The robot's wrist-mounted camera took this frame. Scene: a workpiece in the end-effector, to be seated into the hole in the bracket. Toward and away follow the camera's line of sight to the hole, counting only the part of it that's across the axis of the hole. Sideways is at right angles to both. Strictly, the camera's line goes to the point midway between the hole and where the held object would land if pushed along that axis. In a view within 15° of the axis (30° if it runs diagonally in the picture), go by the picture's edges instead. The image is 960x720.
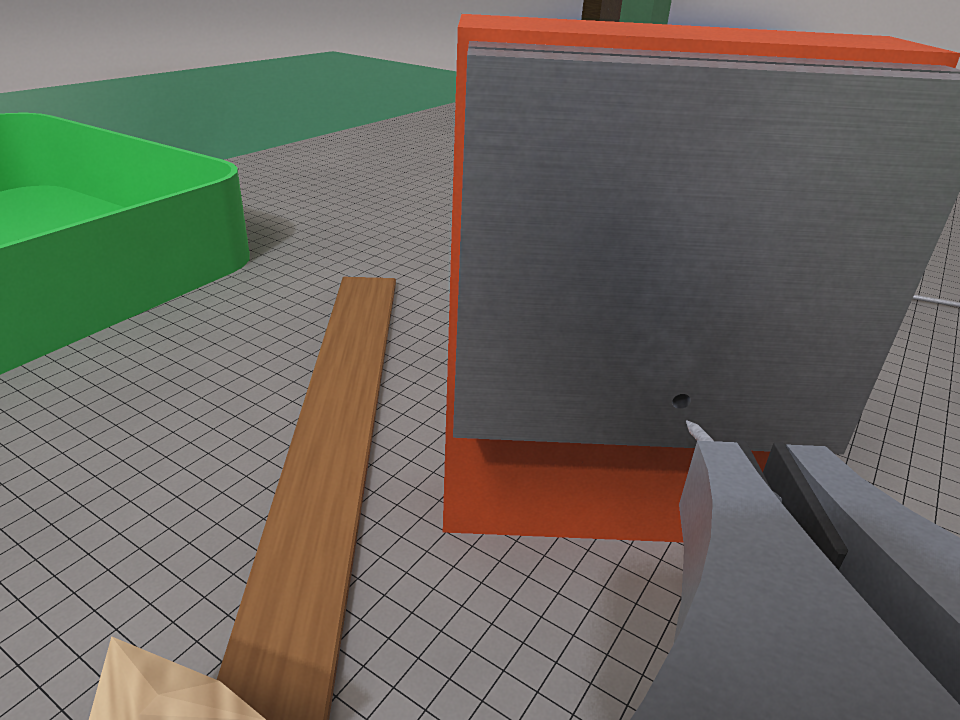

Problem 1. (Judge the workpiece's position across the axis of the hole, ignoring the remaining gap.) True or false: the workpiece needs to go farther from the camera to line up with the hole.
True
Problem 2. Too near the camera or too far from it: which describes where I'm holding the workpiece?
Too near the camera.
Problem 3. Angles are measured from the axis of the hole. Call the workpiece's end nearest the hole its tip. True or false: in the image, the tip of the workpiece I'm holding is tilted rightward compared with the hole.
False
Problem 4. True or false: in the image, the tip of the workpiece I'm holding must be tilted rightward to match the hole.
True
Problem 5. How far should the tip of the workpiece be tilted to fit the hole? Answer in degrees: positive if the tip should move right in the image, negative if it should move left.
+13°
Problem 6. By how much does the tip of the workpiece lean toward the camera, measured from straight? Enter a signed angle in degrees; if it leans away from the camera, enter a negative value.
-4°
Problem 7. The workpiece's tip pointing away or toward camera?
away
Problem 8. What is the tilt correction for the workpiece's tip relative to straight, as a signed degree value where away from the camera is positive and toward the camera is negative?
-4°
